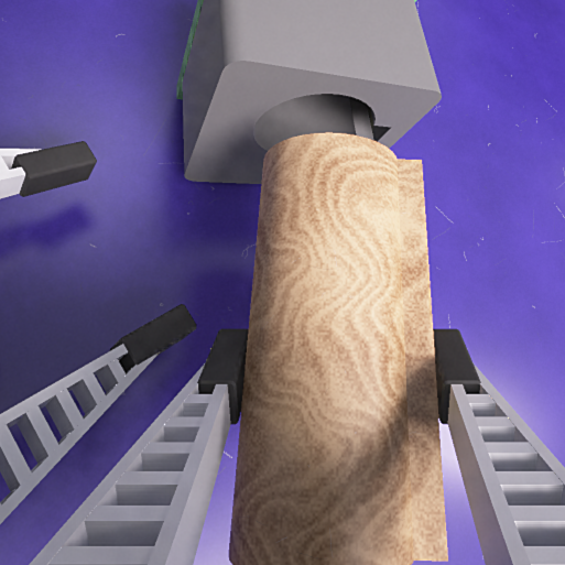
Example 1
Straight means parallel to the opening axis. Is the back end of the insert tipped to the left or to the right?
left

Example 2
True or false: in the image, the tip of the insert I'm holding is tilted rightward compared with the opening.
True

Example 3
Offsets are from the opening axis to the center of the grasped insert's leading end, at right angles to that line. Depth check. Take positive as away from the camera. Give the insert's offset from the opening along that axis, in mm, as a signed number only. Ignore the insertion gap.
-14.8

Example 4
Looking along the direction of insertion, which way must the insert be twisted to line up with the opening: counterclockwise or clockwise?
clockwise

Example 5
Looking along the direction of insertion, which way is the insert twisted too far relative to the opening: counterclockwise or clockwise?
counterclockwise

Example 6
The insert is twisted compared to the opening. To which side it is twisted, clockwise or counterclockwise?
Counterclockwise

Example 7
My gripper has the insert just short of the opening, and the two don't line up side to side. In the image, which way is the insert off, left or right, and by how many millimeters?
Right, 3.3 mm
